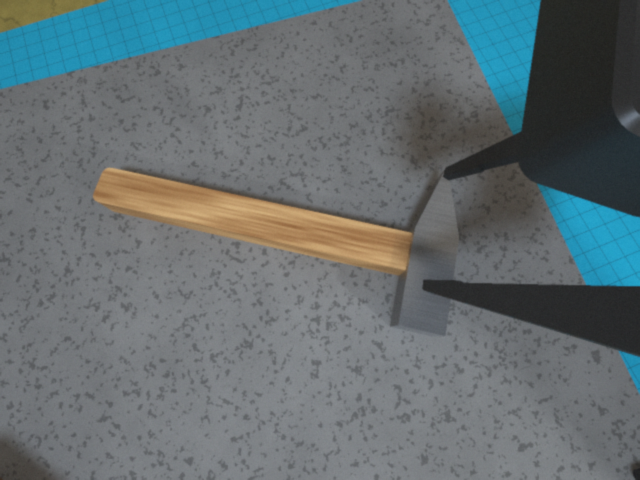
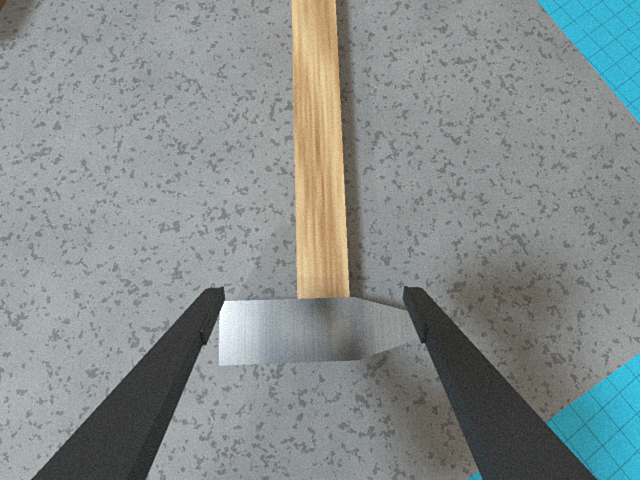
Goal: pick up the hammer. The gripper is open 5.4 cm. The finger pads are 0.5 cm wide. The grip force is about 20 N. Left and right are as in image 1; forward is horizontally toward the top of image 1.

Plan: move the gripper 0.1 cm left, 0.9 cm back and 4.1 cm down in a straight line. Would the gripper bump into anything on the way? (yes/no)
no
